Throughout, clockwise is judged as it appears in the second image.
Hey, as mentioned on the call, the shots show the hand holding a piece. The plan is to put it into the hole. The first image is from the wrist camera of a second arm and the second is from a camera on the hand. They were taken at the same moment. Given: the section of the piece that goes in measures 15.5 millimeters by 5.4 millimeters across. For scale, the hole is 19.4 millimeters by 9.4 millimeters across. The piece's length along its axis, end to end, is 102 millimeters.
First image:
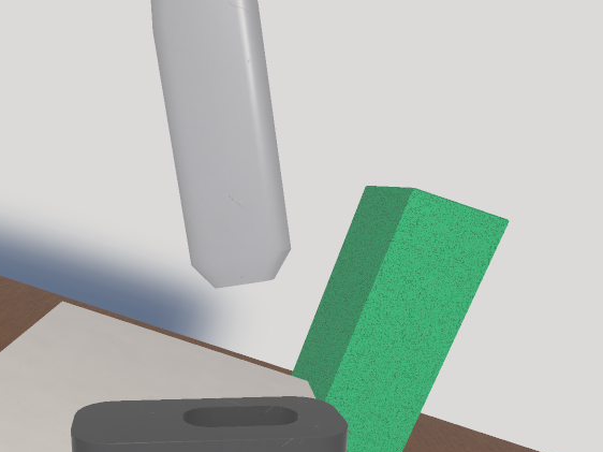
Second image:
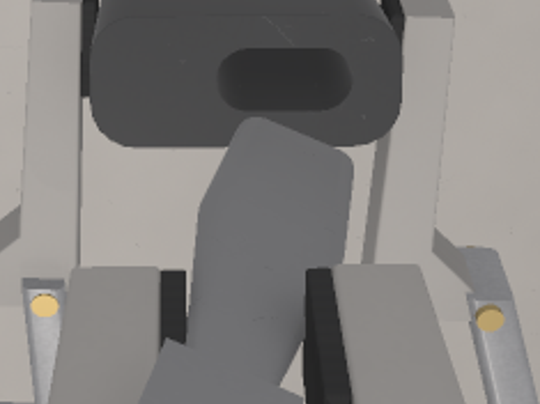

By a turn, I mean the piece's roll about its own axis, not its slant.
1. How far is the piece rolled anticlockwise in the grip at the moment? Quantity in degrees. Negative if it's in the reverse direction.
-22.0
